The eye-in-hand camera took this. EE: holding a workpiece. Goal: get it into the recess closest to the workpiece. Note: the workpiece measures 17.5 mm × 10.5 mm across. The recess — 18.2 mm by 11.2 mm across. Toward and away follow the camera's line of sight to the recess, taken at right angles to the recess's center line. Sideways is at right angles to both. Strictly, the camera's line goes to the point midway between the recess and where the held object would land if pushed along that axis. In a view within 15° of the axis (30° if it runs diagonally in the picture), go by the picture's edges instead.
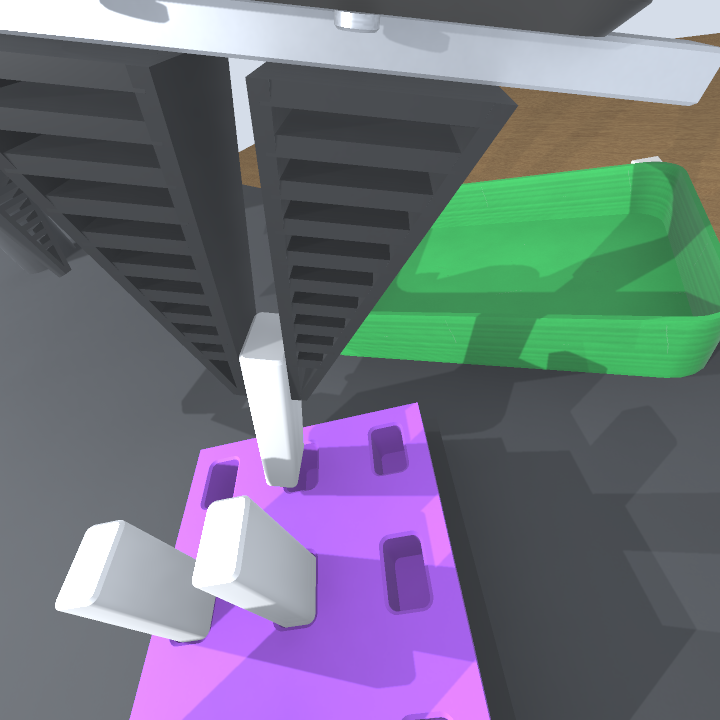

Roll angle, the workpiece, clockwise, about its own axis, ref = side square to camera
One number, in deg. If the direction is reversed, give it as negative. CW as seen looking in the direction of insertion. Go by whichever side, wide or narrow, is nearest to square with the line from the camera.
+17.0
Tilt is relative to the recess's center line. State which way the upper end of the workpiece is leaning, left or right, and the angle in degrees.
Right, 14.8 degrees
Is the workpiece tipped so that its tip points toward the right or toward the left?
Its tip points toward the left.
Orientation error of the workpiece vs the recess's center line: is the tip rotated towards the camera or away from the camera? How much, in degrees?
12.6 degrees away
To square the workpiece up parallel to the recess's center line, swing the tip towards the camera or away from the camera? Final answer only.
towards
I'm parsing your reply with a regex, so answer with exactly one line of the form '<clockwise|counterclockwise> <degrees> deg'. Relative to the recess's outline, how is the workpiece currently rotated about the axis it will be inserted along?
clockwise 6.9 deg
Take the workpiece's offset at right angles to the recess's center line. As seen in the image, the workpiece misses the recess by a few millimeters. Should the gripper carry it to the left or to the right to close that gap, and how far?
To the right, 3.8 mm
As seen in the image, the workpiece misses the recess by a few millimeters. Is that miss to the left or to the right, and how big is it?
To the left, 3.8 mm
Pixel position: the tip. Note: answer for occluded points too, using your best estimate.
(286, 463)
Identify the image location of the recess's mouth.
(301, 465)
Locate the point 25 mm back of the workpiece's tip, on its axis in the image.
(280, 423)
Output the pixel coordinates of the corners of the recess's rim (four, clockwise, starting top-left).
(288, 446), (316, 440), (316, 486), (285, 492)
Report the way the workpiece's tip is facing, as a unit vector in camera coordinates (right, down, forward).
[-0.08, 0.69, 0.72]
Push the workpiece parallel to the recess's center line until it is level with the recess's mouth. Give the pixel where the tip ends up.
(291, 470)
